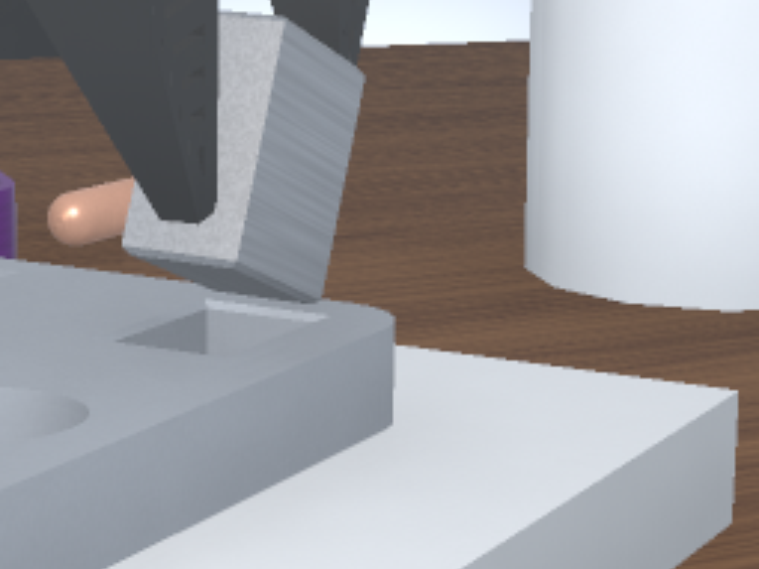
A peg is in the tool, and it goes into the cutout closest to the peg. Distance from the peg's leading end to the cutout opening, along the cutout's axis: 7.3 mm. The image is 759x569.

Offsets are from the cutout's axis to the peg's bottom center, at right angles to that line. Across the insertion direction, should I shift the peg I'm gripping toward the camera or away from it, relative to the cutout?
I should shift it away from the camera.

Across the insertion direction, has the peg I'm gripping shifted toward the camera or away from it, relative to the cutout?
It has shifted toward the camera.

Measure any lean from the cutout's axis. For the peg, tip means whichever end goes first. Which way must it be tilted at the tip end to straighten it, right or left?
right

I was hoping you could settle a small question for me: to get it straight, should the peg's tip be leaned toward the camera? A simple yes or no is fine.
No

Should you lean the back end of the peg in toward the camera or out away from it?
toward

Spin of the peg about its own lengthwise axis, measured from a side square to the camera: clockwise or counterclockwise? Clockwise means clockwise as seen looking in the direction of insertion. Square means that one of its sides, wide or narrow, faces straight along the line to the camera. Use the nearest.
clockwise
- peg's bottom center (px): [222, 280]
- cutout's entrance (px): [214, 326]
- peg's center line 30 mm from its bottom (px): [267, 58]
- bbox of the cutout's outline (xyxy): [102, 301, 320, 354]
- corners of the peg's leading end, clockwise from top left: [129, 254], [232, 268], [311, 304], [213, 290]
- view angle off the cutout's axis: 77 degrees
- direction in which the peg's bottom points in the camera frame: [-0.18, 0.98, -0.10]
